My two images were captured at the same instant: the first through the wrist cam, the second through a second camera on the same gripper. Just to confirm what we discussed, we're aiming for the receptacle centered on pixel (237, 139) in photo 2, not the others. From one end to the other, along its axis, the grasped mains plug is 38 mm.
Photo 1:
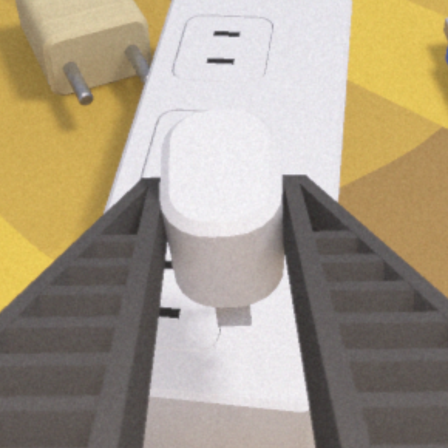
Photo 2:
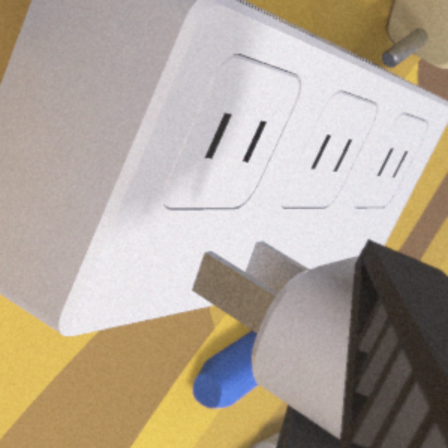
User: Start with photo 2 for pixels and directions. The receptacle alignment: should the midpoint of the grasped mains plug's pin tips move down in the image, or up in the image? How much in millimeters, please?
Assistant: 17.1 mm up
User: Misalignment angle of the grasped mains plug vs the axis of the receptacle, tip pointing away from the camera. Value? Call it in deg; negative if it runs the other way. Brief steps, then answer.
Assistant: If it were straight, the grasped mains plug would be seen about 69° from end-on
It's seen about 62° from end-on
Its back end leans 69 - 62 = 7° closer to the camera, so its tip points farther from the camera
Answer: 7
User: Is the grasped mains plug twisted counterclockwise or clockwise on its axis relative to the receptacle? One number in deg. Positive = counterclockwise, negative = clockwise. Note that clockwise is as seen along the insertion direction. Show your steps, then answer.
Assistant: Across its tip, its midline runs from (220, 282) to (233, 244)
Matched to the receptacle, that would run from (218, 282) to (235, 244)
So it's rolled about 9° counterclockwise
Answer: 9
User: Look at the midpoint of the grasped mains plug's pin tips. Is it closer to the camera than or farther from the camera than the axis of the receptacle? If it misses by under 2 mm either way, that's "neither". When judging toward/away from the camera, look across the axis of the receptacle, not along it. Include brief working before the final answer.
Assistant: Photo 2: tip at (226, 263), receptacle at (237, 139)
Photo 1: tip at (233, 295), receptacle at (167, 288)
Let g be the gap along the axis, d the offset away from photo 2's camera, and s the offset downward in photo 2
s ≈ 17.1 mm
In photo 2 it looks 7.1 mm out along the axis: 0.91 g + 0.42 d - 0.03 s = 7.1
In photo 1 it looks 12.3 mm across the axis (right is positive): 0.47 d + 0.88 s = 12.3
Solving: g = 11.1 mm, d = -5.8 mm
Answer: Closer
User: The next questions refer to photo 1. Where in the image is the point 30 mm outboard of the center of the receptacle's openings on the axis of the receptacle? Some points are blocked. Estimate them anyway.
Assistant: (154, 182)
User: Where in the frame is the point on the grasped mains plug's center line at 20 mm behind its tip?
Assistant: (226, 231)
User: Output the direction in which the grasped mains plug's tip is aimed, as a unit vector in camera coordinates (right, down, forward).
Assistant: [0.10, 0.64, 0.76]
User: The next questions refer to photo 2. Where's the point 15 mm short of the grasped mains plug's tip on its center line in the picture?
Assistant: (306, 313)
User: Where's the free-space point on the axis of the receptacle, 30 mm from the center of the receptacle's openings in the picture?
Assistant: (401, 231)
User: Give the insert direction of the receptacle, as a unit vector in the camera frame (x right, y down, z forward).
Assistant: [-0.84, -0.50, 0.21]
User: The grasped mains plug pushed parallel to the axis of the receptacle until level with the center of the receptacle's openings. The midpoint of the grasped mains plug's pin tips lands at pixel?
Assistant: (167, 227)
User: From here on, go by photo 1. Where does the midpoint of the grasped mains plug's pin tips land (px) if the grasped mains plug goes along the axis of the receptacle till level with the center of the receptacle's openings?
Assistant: (235, 331)
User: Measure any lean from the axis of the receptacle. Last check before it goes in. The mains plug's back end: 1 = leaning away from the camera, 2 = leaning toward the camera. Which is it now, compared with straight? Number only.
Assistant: 2
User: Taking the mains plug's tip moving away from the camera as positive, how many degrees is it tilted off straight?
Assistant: 7°
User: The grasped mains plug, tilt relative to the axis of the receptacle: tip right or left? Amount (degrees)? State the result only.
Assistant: 2° right
